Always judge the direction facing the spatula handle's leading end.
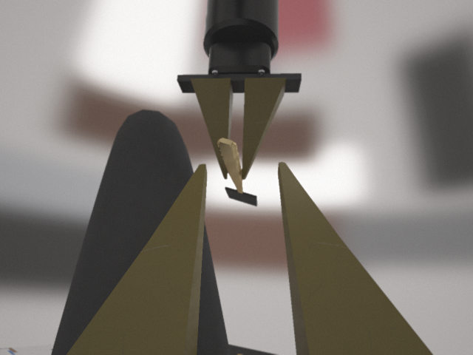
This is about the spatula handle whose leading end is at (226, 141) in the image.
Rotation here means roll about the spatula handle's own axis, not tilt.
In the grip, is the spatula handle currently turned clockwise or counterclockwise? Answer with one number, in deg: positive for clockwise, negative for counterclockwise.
16
